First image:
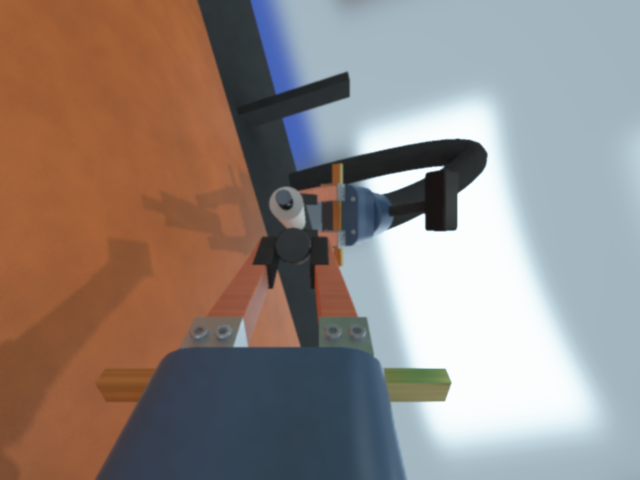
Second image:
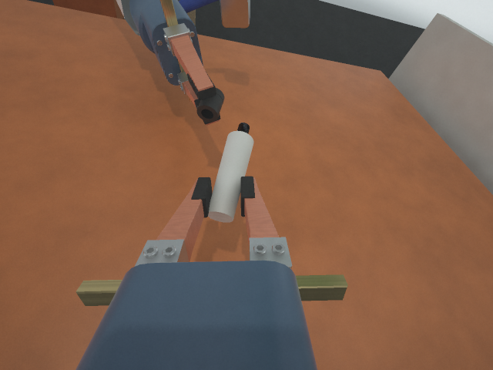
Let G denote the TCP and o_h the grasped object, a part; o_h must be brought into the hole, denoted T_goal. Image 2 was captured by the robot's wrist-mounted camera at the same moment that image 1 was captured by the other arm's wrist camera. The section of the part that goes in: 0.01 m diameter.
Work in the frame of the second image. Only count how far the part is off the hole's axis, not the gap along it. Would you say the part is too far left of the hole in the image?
No
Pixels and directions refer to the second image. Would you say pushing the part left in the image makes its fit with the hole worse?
No
